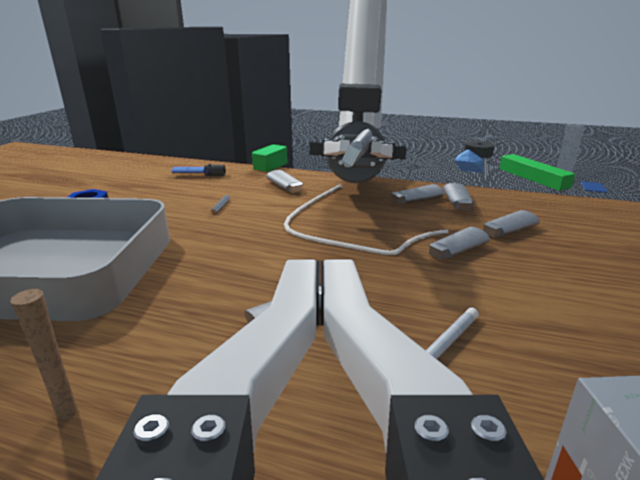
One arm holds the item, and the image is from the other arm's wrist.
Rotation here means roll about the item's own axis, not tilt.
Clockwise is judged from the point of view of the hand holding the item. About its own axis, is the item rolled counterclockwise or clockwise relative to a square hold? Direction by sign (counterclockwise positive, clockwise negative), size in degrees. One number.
26

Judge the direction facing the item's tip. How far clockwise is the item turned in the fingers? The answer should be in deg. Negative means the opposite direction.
26

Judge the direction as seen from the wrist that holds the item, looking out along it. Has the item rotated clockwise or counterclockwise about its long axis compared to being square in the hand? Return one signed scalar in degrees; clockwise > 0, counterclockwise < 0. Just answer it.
-26

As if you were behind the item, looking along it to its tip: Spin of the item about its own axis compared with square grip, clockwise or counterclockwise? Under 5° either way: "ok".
Counterclockwise
